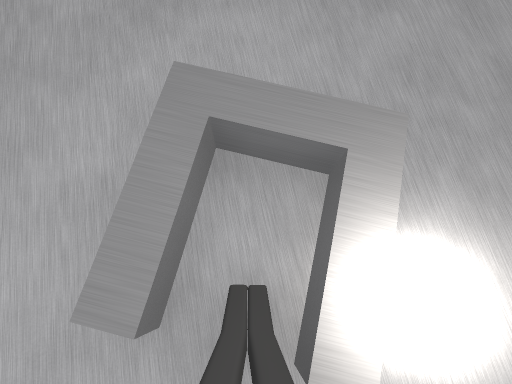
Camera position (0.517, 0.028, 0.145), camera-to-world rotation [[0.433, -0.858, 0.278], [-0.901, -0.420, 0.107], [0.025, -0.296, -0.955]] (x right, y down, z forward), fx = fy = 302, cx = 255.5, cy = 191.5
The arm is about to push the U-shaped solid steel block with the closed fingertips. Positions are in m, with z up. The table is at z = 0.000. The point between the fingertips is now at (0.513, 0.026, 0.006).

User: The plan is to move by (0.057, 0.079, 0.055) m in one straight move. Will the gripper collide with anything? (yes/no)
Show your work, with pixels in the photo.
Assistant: Path of the gripper's tip: (247, 295) to (112, 33)
Height above the table: 0.006 m to 0.062 m
After 0.046 m, a finger hits the U-shaped solid steel block at (180, 198).
Answer: yes
